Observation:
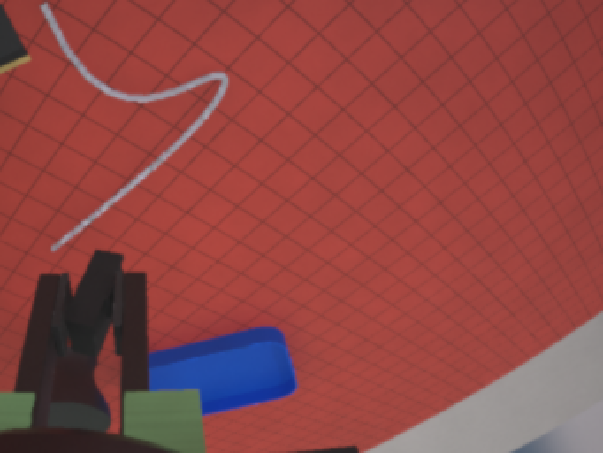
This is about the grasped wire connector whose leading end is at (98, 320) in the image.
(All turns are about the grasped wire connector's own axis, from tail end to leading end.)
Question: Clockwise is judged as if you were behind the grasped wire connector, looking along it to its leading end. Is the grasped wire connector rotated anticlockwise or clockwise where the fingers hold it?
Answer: Clockwise
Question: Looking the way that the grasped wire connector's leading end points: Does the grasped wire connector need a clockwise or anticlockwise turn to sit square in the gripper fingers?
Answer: Anticlockwise
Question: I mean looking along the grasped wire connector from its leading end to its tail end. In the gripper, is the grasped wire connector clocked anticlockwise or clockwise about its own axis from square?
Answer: Anticlockwise
